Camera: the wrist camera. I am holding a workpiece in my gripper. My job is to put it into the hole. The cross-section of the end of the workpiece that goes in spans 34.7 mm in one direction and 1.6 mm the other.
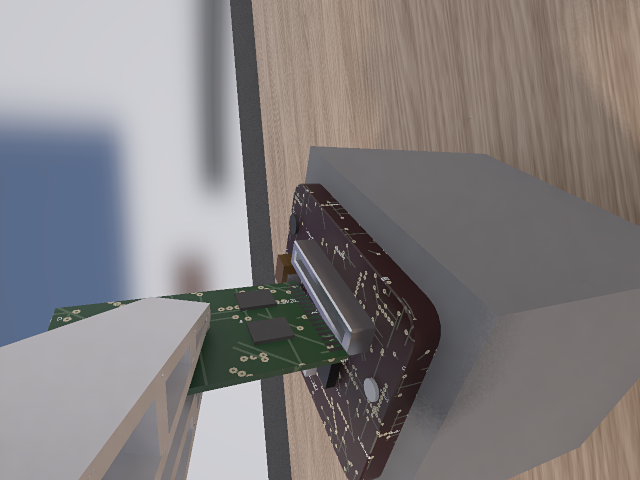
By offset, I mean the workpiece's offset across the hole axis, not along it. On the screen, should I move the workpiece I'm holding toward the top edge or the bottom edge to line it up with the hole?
top
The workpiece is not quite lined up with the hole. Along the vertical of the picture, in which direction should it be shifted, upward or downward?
Upward
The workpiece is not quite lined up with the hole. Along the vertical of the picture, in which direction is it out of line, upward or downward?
Downward
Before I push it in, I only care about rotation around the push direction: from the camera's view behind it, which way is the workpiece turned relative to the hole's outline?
Counterclockwise
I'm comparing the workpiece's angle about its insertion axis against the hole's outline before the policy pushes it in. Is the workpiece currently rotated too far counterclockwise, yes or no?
Yes.
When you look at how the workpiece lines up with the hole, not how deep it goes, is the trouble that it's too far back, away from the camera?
No
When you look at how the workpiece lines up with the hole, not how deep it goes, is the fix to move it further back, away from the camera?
Yes
